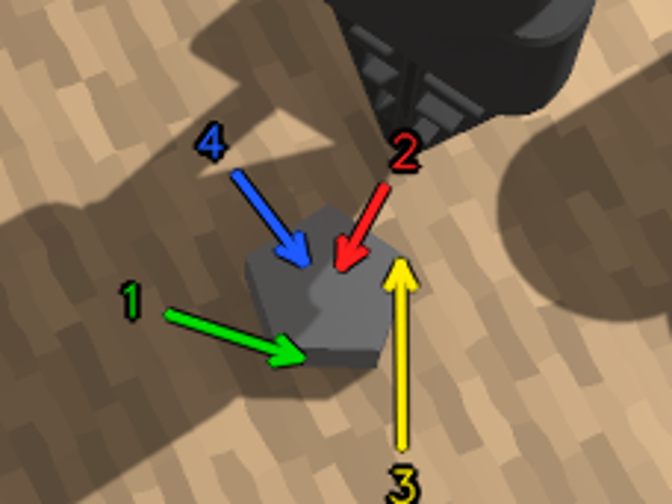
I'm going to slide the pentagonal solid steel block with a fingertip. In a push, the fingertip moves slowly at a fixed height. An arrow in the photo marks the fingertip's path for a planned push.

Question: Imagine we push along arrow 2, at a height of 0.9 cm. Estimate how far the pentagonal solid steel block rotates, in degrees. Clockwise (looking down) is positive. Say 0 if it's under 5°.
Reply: 0

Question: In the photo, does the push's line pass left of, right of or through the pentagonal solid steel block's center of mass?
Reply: Through it

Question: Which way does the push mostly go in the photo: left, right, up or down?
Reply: down
